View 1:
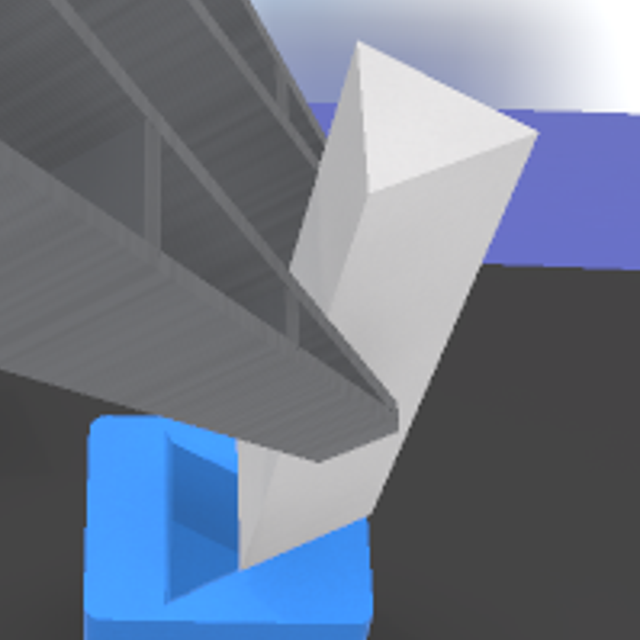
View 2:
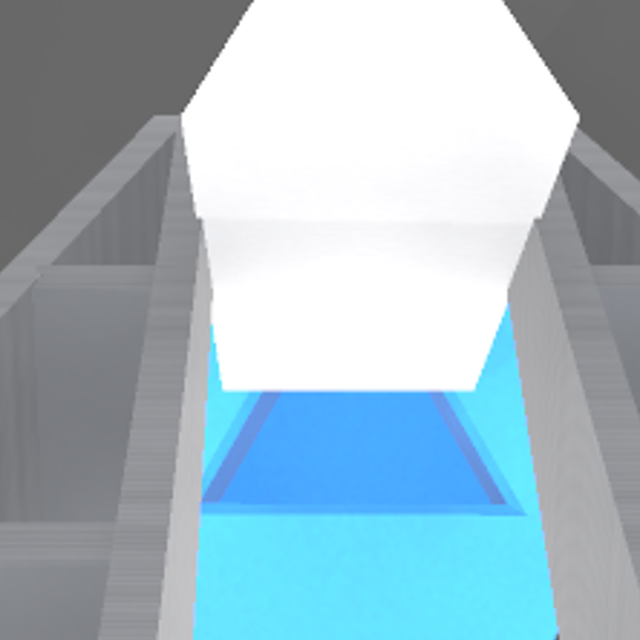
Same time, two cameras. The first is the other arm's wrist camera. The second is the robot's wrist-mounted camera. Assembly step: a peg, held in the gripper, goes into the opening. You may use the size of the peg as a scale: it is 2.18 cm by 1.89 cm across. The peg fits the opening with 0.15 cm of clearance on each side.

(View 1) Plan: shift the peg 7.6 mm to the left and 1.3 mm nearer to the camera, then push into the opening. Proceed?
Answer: No. Tilt the peg's back end 7° to the left, pivoting on its tip. Then make that move, and slide it straight in.
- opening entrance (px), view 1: (226, 516)
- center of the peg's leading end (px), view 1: (282, 507)
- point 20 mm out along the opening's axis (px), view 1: (235, 429)
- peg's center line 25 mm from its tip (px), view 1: (320, 402)
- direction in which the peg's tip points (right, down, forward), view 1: [-0.12, 0.51, 0.85]
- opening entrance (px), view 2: (352, 410)
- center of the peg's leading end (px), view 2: (347, 318)
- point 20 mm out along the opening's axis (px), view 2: (349, 391)
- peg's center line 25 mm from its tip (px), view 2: (354, 244)
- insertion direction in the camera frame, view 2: [0.04, 0.35, 0.94]
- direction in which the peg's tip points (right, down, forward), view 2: [0.00, 0.45, 0.89]
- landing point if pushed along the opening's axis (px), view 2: (347, 320)
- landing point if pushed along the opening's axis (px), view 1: (281, 514)
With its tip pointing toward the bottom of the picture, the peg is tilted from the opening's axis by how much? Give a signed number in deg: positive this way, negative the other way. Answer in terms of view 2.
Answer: 6
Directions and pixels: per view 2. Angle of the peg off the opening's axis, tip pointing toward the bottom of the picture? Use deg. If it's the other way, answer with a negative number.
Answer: 6
